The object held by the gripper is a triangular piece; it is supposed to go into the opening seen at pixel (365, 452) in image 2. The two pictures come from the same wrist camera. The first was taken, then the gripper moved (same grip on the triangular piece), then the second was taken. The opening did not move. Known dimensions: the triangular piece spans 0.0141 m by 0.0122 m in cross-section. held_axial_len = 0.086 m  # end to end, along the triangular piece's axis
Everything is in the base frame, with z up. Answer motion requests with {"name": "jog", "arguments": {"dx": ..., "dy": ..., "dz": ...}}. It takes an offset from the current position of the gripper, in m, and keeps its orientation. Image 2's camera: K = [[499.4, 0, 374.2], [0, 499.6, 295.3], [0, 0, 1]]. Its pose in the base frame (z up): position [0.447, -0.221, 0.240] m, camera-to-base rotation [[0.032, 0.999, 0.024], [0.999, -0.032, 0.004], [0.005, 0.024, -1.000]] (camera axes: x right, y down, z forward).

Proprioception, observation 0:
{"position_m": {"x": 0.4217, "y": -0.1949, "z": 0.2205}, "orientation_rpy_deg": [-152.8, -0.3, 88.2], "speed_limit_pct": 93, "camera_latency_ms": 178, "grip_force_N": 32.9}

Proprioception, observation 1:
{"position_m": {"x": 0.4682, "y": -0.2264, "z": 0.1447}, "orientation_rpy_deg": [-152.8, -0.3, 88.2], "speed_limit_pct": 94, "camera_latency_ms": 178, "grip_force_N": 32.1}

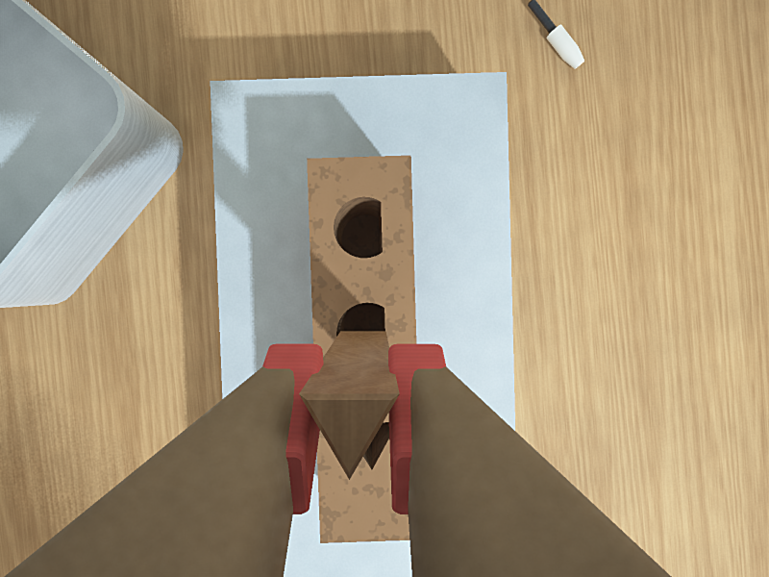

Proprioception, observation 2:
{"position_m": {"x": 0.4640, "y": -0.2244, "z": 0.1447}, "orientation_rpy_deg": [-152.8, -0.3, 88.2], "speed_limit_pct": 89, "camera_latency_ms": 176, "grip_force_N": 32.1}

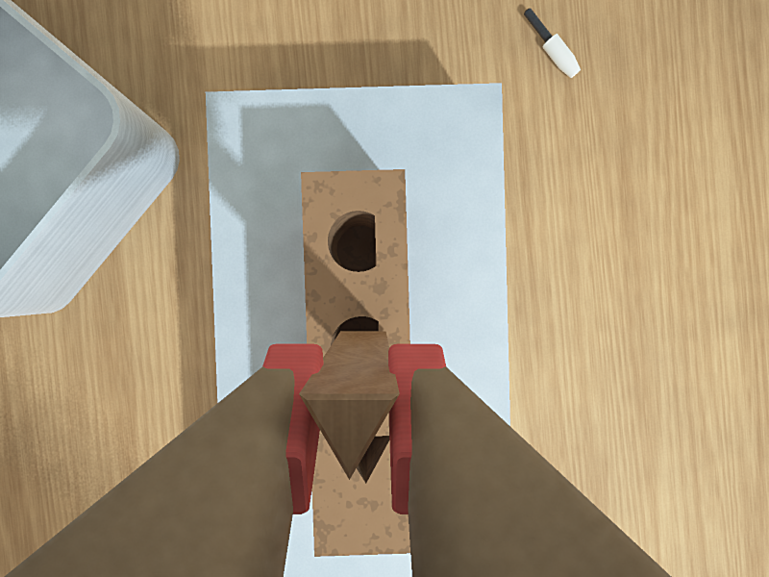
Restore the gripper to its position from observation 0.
{"name": "jog", "arguments": {"dx": -0.0423, "dy": 0.0295, "dz": 0.0758}}

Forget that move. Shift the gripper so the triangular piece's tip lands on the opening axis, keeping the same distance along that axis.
{"name": "jog", "arguments": {"dx": 0.0340, "dy": -0.0005, "dz": 0.0000}}

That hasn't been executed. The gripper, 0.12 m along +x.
{"name": "jog", "arguments": {"dx": 0.1200, "dy": 0.0000, "dz": 0.0000}}

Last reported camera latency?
176 ms
